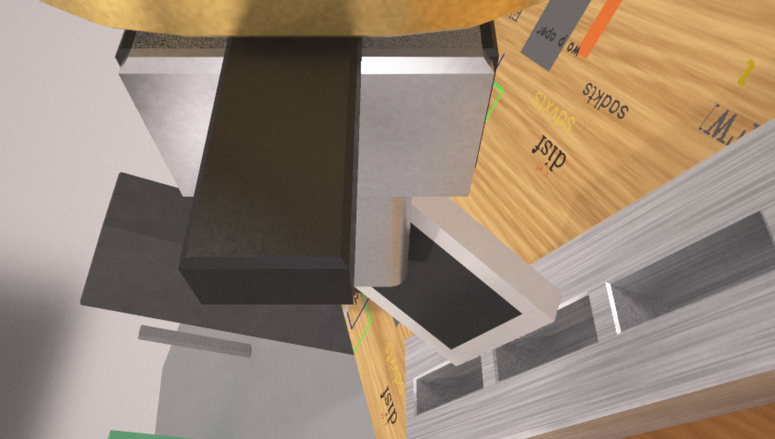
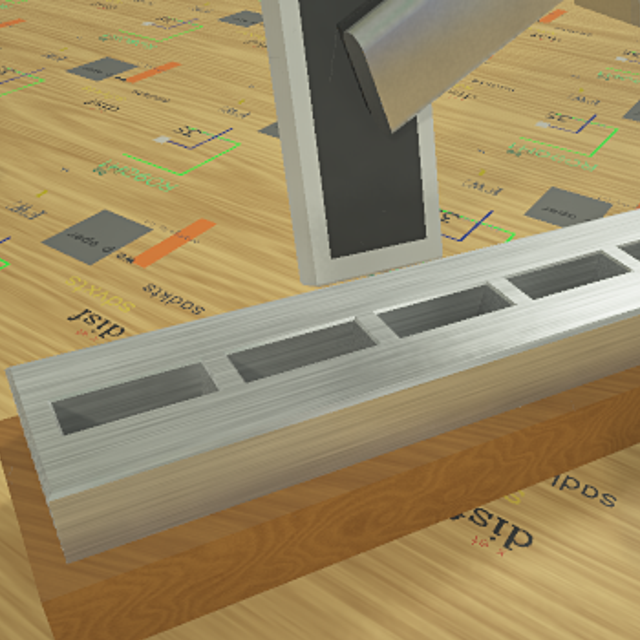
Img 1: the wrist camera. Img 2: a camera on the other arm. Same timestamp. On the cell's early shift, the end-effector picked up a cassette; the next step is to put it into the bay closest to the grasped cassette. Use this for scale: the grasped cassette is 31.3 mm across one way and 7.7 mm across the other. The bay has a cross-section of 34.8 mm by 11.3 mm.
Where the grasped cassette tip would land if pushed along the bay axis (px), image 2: [361, 349]
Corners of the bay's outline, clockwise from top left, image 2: [226, 352], [354, 318], [378, 343], [246, 381]
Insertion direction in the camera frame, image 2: [-0.02, 0.71, 0.70]
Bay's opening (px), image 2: [303, 347]
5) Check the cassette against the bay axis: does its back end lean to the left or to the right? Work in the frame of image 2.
Left
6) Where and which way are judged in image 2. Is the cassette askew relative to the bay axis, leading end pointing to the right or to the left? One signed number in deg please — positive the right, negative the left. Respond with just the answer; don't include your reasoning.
14
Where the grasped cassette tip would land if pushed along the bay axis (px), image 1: [579, 349]
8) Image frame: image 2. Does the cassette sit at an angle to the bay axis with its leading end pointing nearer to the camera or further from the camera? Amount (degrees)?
Nearer, 23°
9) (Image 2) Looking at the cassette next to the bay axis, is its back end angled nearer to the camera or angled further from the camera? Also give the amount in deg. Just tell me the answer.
Further, 23°
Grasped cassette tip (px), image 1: [506, 333]
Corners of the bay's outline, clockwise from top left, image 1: [492, 340], [586, 294], [595, 340], [497, 381]
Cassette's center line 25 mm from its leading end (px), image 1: [417, 261]
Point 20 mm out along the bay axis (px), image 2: [308, 274]
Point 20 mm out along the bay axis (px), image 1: [474, 325]
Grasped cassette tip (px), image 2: [372, 271]
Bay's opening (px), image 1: [538, 340]
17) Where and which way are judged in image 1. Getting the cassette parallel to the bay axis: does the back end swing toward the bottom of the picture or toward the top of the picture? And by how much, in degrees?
Down, 24°
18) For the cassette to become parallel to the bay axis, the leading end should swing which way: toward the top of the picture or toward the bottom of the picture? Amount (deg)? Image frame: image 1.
Up, 24°
